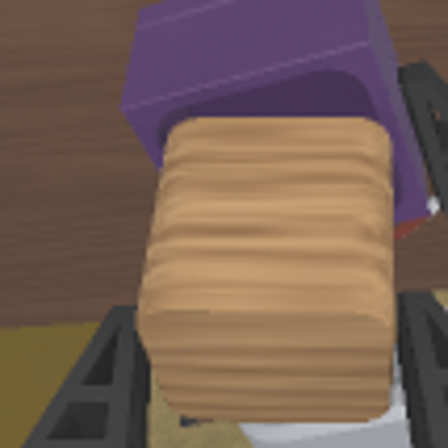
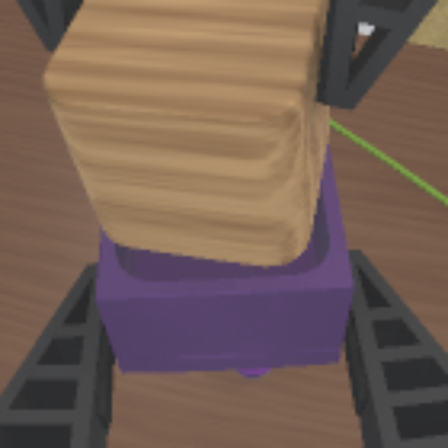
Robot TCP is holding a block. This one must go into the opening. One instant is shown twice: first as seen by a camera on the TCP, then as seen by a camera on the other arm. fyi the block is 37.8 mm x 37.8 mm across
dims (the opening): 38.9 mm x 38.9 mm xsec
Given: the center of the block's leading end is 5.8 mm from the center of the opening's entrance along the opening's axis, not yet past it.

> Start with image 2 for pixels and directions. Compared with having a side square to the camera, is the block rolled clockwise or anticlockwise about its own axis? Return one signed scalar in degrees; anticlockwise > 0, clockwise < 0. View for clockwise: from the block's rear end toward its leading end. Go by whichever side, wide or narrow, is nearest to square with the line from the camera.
-22

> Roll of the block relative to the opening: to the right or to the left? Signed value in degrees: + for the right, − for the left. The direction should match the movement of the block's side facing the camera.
-15

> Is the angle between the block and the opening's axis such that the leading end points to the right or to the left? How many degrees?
Right, 5 deg

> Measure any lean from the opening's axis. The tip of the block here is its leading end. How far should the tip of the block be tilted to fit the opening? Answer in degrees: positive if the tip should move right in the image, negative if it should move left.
-5°

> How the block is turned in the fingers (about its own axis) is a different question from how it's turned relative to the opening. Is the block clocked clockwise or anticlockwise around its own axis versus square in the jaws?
Anticlockwise

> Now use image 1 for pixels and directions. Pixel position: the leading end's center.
(283, 188)

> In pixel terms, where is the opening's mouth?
(284, 166)

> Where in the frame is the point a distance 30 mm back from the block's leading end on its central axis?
(273, 334)

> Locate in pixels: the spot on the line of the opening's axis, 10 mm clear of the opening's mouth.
(284, 207)

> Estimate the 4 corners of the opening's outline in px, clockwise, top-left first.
(142, 117), (357, 60), (412, 210), (224, 253)

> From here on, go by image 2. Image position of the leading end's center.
(219, 172)

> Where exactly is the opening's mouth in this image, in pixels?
(220, 193)

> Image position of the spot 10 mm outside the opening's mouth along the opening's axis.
(218, 158)

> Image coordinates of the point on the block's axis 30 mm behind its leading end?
(196, 52)

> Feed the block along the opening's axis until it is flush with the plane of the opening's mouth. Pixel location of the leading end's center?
(220, 192)

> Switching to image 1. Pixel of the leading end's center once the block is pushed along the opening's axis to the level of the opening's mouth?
(283, 165)

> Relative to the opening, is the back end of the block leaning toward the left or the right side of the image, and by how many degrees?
Toward the left side, 3 degrees

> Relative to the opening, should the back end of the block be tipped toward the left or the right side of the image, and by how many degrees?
Toward the right side, 3 degrees
